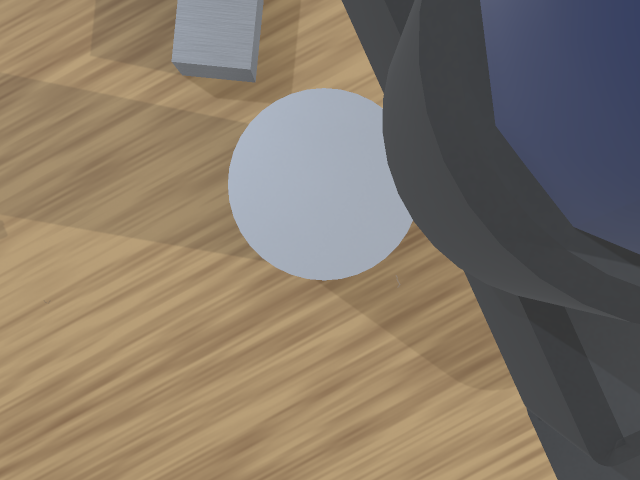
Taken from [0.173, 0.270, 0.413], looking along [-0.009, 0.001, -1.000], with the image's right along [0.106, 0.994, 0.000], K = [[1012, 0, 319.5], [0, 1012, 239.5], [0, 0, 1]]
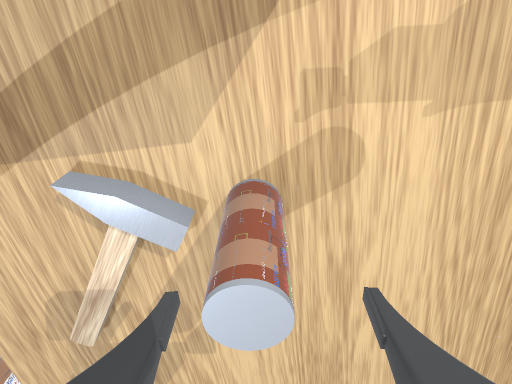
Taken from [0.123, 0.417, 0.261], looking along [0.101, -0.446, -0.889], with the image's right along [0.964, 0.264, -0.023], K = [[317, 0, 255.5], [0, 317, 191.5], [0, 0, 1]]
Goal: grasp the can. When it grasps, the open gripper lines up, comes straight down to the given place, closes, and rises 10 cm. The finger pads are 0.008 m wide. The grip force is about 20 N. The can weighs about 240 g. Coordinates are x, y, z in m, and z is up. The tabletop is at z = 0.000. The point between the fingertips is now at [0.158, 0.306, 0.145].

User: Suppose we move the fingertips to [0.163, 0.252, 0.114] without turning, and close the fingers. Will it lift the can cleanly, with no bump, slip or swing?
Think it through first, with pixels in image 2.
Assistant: Open fingertips: [185, 321] and [322, 319]
Their height above the table: 0.114 m
Way in: clear.
The fingers overlap it by 0.020 m from their tips.
They meet a corner or a slope.
That's too steep for friction to hold.
Answer: No.

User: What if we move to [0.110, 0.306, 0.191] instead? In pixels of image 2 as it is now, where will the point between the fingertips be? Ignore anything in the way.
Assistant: [140, 361]

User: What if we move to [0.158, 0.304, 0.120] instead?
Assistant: [268, 264]

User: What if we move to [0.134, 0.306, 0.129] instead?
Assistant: [225, 261]

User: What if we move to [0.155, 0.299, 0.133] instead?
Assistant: [259, 284]

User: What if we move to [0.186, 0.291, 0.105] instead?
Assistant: [304, 274]

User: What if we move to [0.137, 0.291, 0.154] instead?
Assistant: [220, 321]

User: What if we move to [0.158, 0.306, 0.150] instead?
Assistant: [270, 301]

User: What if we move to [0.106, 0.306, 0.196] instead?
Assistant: [123, 375]
